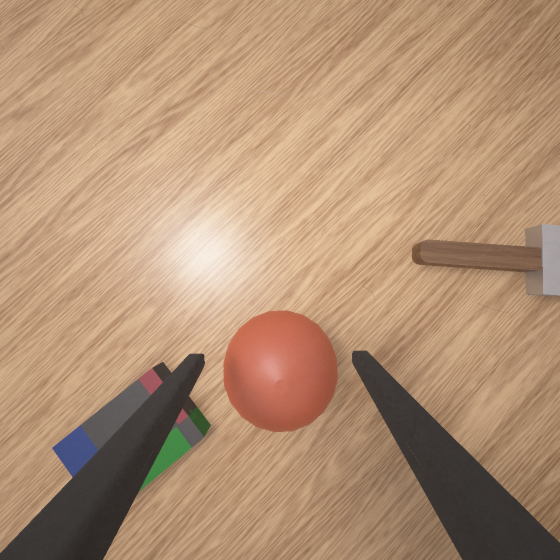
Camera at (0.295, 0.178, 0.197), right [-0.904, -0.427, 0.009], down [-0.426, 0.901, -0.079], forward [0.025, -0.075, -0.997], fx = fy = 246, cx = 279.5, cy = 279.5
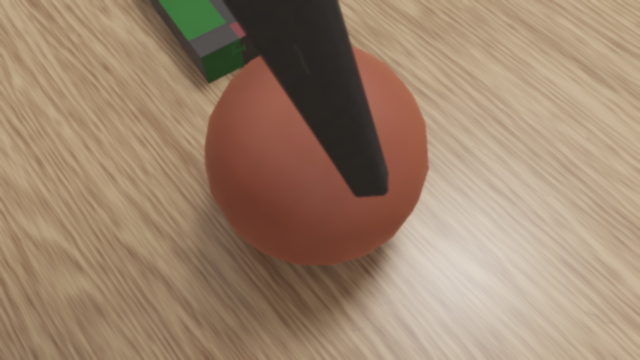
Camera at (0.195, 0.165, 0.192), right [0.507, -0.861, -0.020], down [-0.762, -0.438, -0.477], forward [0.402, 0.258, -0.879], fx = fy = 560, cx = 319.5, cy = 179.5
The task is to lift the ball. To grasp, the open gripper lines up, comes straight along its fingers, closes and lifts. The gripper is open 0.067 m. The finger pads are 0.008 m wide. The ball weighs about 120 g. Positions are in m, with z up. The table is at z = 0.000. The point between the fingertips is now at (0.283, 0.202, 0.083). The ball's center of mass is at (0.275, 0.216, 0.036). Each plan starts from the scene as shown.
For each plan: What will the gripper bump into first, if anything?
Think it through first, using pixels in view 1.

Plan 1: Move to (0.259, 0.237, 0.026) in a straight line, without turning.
Path of the gripper's tip: (278, 358) to (289, 401)
Height above the table: 0.083 m to 0.026 m
After 0.039 m, a finger hits the ball at (226, 386).
Answer: The ball

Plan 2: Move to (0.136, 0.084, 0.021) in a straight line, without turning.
Path of the gripper's tip: (278, 358) to (530, 275)
Height above the table: 0.083 m to 0.021 m
Nothing is in the way.
Answer: Nothing
